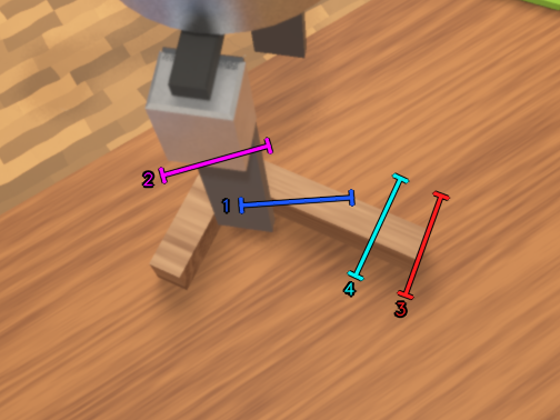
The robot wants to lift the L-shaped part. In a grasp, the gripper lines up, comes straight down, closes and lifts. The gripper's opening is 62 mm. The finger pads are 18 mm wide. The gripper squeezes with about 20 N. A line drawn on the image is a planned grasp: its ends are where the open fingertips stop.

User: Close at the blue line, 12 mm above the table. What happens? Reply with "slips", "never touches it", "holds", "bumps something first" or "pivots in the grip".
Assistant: bumps something first
